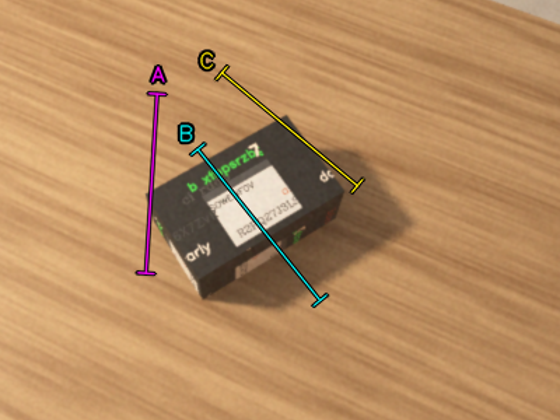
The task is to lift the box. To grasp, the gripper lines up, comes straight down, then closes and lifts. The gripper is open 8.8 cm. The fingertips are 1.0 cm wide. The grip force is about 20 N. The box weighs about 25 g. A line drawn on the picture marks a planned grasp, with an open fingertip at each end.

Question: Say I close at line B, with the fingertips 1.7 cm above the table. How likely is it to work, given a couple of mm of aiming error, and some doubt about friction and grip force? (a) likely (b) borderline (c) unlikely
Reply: a
